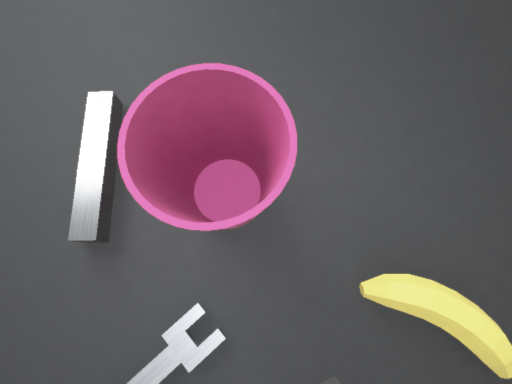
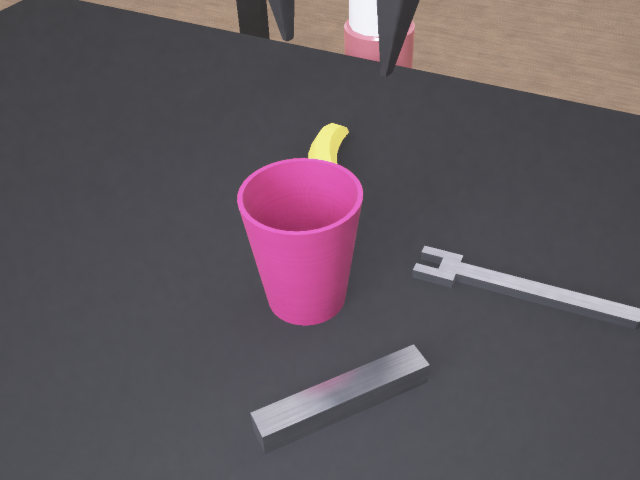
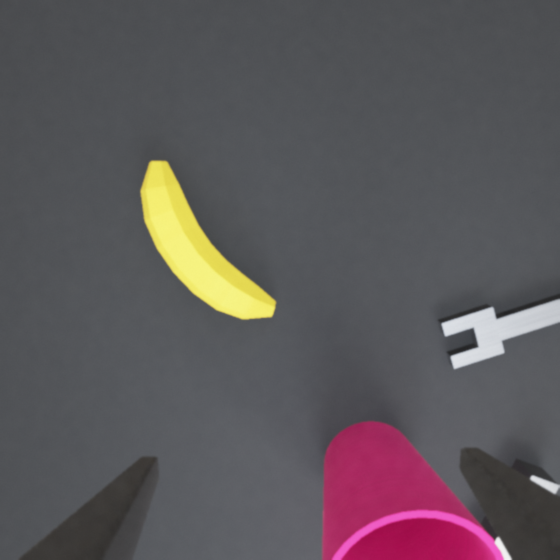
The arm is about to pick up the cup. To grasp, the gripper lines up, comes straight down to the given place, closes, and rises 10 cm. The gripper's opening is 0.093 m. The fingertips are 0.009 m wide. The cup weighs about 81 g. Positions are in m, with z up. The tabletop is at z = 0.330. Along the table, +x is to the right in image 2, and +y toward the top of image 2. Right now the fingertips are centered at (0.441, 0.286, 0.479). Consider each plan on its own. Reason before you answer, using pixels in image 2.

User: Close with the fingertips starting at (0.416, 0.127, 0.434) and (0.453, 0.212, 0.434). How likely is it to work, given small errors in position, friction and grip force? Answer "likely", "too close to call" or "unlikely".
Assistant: Open fingertips: (300, 238) and (355, 160)
Their height above the table: 0.104 m
Way in: clear.
Between the pads: nothing. They close 0.003 m short of it.
Answer: unlikely

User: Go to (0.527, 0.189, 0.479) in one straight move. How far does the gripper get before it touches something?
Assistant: Path of the gripper's tip: (334, 56) to (469, 120)
Height above the table: 0.149 m to 0.149 m
Nothing is in the way.
Answer: All the way
